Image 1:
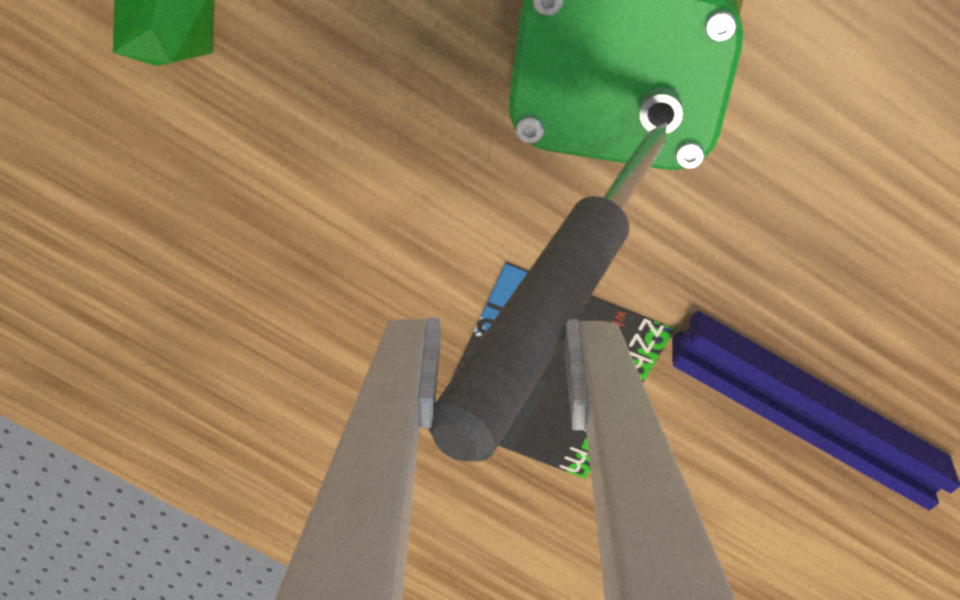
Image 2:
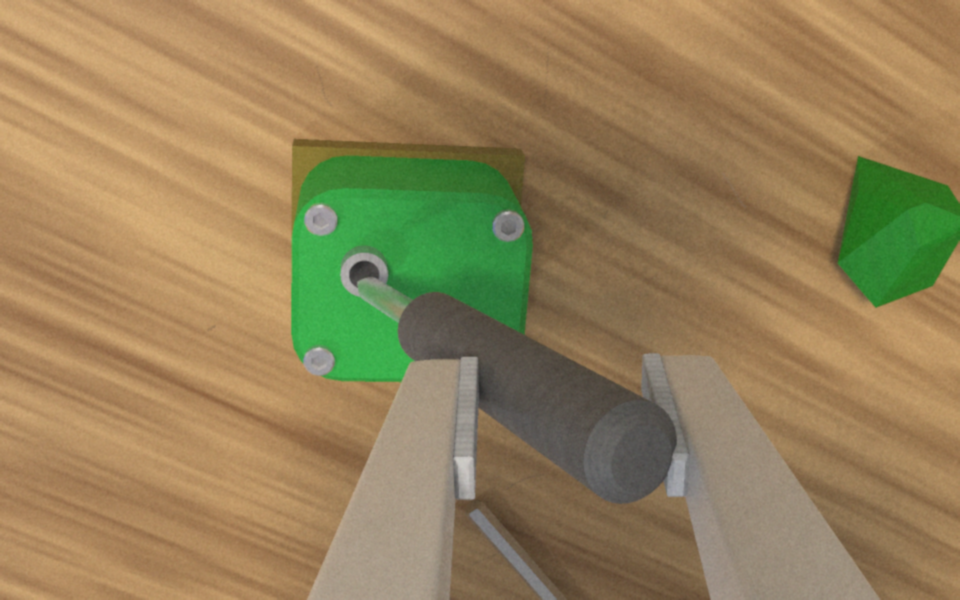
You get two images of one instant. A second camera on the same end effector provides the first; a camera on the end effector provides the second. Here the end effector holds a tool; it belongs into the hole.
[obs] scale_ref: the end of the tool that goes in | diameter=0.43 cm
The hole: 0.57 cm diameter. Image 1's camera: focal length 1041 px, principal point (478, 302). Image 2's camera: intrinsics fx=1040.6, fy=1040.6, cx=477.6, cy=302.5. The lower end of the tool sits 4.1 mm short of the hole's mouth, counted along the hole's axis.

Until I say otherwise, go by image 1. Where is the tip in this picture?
(665, 123)
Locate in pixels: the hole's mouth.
(661, 114)
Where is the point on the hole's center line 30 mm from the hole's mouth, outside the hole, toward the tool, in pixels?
(660, 179)
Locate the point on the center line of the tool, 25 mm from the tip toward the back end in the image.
(623, 187)
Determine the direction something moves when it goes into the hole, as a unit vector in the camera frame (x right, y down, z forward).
[0.15, -0.55, 0.83]
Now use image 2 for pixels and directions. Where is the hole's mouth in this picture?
(364, 275)
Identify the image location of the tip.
(359, 282)
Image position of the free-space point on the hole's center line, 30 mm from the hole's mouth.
(365, 339)
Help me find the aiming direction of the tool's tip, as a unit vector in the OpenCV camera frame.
[-0.40, -0.20, 0.89]
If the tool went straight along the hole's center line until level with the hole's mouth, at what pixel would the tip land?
(359, 274)
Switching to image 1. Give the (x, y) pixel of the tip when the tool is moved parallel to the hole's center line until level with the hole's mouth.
(665, 115)
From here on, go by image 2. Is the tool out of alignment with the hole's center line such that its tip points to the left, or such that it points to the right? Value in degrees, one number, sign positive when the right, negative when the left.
-17
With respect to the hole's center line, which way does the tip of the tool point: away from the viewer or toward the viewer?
Away
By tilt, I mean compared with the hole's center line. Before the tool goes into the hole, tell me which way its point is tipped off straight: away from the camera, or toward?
Away
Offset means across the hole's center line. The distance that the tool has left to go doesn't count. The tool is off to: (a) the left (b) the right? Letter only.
a
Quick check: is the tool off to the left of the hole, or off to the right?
It's off to the left.
